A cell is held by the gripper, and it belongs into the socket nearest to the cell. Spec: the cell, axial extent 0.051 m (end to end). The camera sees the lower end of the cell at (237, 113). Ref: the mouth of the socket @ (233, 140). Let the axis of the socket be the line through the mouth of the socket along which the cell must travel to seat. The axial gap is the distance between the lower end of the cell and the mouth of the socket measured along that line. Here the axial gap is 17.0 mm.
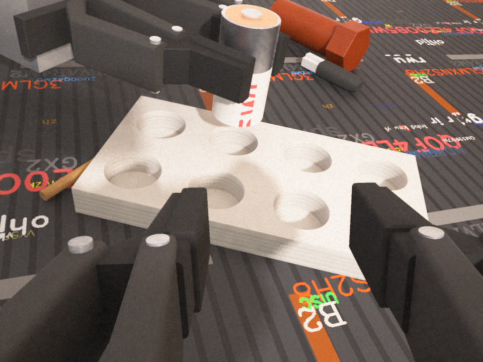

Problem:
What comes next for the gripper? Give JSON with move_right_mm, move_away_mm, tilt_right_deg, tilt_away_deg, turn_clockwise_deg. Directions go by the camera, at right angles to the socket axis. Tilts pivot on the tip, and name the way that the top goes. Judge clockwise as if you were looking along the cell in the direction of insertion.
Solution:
{"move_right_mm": 0.2, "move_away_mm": -0.2, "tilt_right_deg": 0, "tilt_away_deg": 0, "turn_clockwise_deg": 0}
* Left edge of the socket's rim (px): (209, 136)
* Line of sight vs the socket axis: 54°
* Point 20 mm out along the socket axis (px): (238, 108)
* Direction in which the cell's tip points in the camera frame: [-0.13, 0.74, 0.66]
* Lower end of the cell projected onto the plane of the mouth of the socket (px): (233, 139)
